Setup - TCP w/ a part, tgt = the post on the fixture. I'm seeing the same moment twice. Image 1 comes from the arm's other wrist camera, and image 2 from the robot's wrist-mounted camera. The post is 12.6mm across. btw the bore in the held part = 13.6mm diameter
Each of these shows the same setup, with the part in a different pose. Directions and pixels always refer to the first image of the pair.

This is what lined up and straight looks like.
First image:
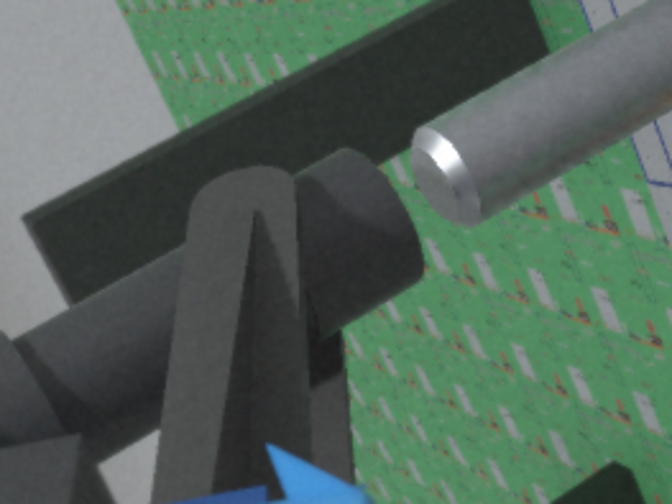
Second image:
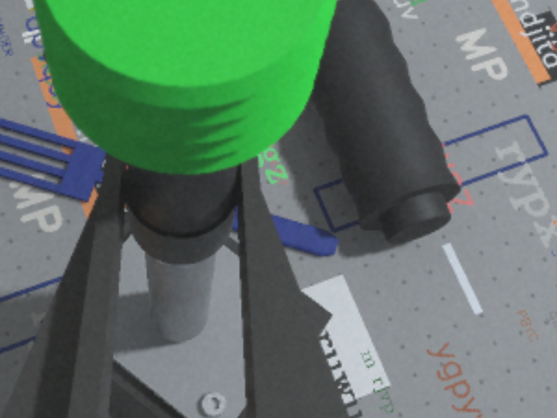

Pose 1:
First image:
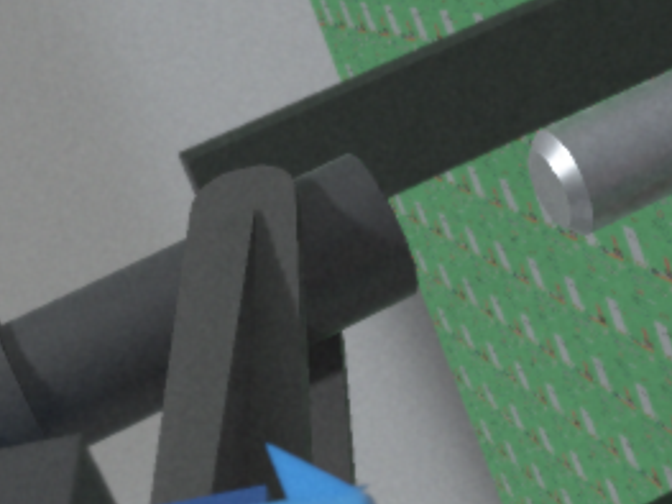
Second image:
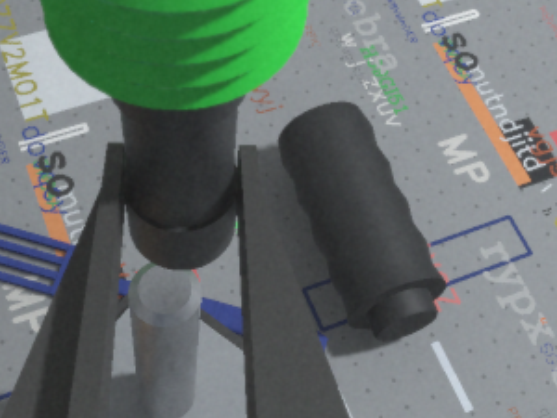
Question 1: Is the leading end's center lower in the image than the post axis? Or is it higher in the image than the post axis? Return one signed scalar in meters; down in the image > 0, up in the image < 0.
-0.0042
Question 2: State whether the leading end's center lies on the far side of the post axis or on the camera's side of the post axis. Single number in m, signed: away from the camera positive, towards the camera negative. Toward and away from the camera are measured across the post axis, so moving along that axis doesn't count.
0.0009
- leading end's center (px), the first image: (382, 223)
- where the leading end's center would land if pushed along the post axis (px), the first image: (530, 155)

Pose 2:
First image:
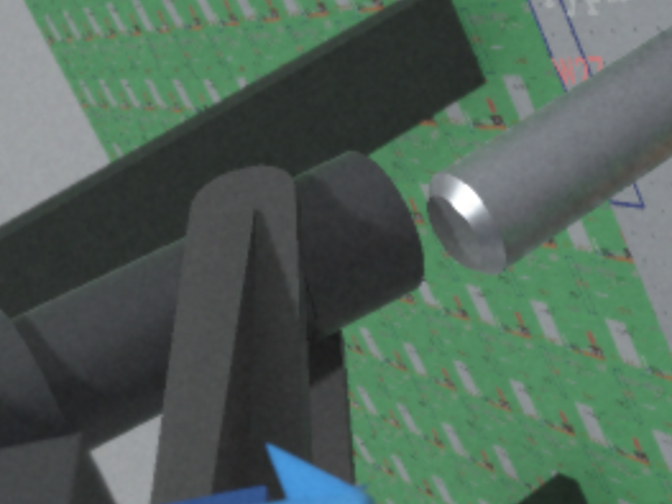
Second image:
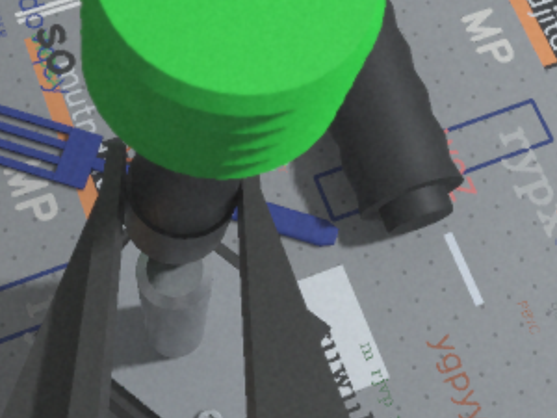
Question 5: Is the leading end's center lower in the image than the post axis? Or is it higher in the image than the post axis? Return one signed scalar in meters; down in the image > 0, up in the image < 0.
-0.0052
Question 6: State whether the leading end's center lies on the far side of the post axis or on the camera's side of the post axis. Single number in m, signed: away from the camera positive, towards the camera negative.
0.0060
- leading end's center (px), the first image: (382, 220)
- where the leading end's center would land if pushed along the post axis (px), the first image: (409, 203)

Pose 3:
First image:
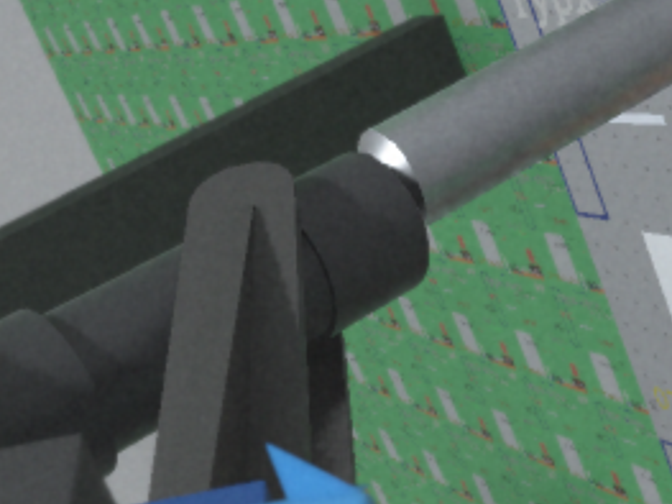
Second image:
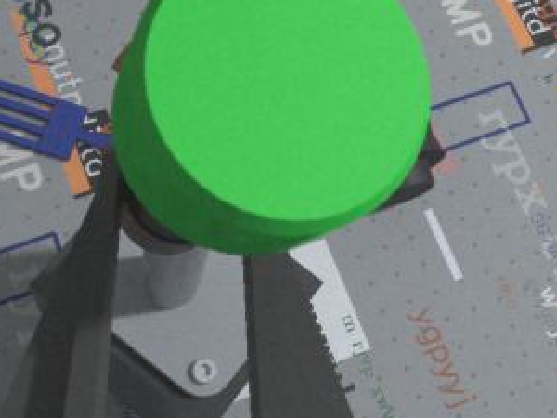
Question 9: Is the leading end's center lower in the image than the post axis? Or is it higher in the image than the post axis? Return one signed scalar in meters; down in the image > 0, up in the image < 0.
0.0031
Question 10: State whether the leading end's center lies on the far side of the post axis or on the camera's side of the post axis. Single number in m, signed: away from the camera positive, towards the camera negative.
0.0007
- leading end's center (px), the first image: (379, 221)
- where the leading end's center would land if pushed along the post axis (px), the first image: (391, 214)

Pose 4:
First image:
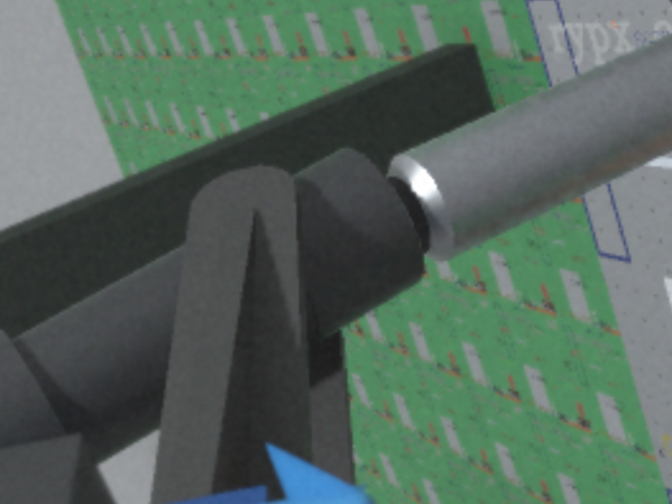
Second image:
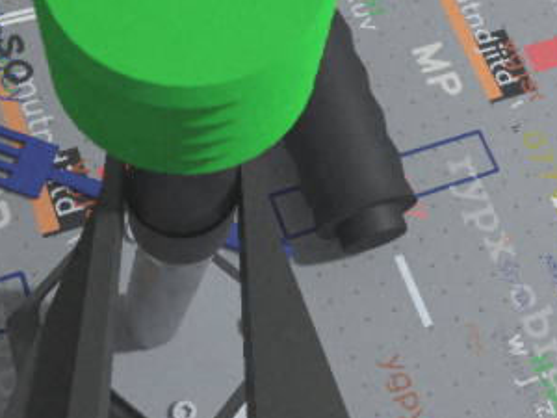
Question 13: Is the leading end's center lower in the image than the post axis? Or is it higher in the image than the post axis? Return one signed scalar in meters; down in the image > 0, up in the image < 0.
-0.0012
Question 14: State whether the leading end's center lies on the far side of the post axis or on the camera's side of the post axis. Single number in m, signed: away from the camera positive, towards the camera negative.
0.0018
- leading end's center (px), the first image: (381, 215)
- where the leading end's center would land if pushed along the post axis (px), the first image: (396, 208)

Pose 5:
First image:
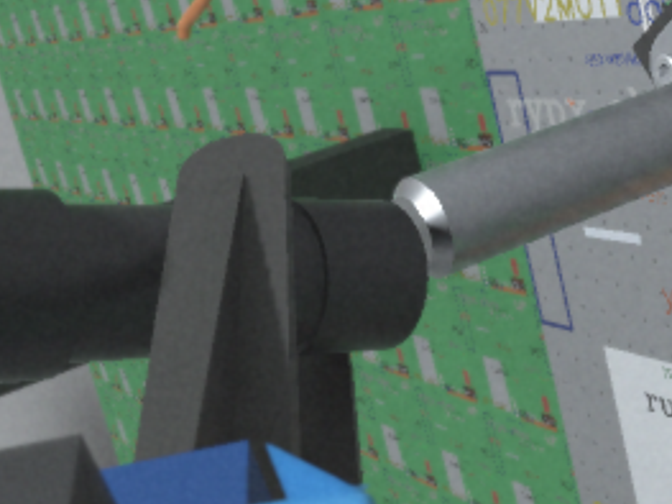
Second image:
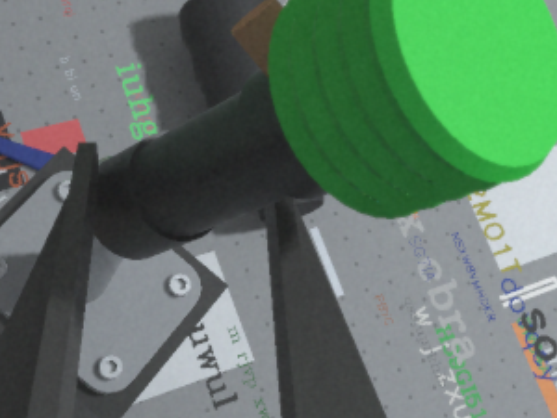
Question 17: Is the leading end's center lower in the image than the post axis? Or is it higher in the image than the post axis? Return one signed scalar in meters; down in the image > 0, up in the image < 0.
0.0033
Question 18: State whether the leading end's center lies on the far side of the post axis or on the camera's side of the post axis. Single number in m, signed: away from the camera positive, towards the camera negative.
-0.0053
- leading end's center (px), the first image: (382, 274)
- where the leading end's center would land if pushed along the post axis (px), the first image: (440, 252)
